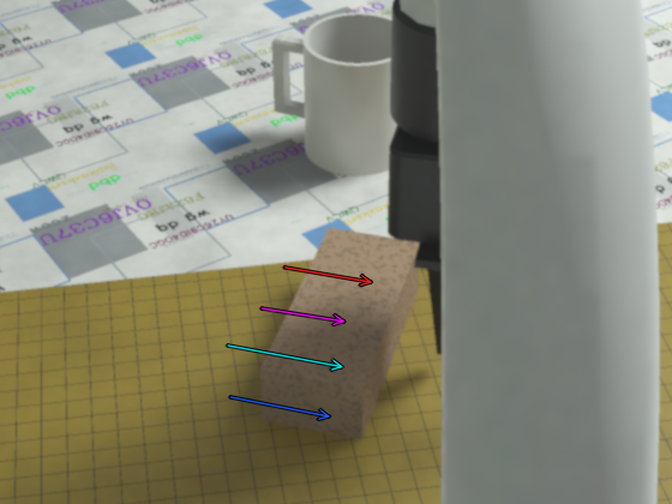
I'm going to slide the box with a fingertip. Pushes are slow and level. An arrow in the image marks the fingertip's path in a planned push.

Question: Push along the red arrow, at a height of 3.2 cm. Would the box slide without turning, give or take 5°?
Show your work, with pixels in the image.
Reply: The push goes from (284, 267) to (370, 282).
In the image, it goes mostly right.
The center of mass is at (344, 327). Projected to the push's height, it's at (344, 314).
The push's line passes above the center of mass.
Pushing right, above the center of mass, turns it clockwise.
Answer: No
